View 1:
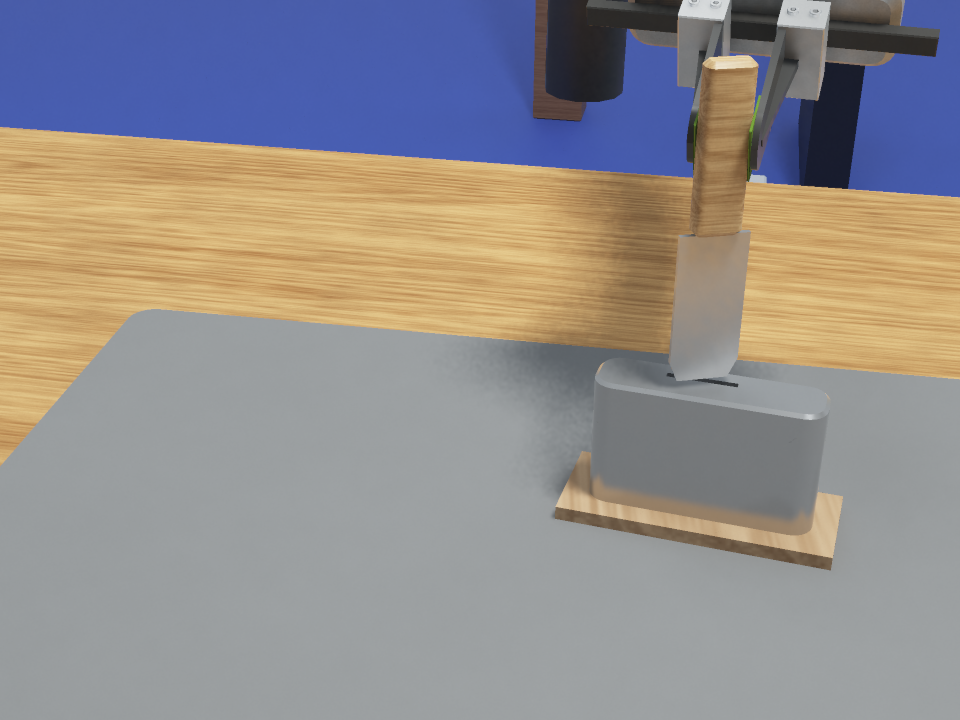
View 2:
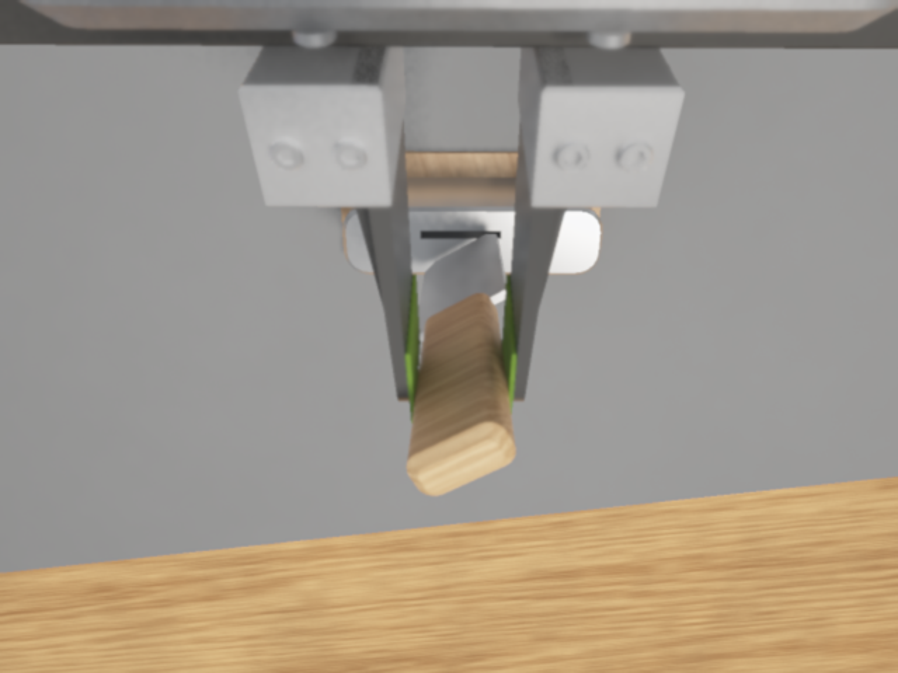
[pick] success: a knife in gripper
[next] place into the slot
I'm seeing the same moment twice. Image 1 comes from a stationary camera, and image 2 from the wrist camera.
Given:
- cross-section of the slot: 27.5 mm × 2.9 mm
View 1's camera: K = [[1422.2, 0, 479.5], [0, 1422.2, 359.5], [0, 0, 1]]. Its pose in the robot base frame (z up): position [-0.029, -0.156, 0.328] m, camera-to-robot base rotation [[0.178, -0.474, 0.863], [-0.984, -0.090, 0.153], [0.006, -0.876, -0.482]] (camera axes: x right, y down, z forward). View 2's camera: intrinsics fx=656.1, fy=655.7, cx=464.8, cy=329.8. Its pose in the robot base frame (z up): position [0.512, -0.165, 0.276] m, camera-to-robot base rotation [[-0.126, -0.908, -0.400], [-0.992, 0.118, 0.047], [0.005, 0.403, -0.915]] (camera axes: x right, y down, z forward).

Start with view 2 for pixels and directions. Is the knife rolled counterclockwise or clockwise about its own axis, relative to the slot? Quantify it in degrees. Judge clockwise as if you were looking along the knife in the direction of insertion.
29.1 degrees counterclockwise
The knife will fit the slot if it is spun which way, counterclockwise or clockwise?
clockwise
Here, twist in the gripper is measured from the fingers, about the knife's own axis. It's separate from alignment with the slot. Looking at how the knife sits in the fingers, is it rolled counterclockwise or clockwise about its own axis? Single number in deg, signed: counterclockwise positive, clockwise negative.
29.1
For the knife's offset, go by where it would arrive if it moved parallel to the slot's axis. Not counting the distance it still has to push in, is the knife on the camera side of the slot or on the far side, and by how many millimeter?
On the far side, 4.1 mm.
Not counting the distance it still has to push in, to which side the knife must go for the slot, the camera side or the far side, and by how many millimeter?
To the camera side, 4.1 mm.
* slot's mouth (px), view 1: (702, 380)
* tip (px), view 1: (701, 378)
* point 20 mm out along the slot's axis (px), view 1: (706, 333)
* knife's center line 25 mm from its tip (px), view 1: (706, 319)
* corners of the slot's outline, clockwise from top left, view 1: (667, 372), (738, 383), (737, 387), (666, 376)
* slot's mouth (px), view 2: (460, 234)
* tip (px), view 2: (461, 249)
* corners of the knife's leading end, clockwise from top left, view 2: (435, 261), (486, 233), (488, 236), (436, 263)
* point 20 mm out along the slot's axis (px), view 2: (460, 252)
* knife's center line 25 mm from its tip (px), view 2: (461, 272)
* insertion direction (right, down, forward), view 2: [0.00, -0.40, 0.92]
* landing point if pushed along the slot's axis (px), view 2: (461, 246)
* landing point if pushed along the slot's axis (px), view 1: (700, 385)
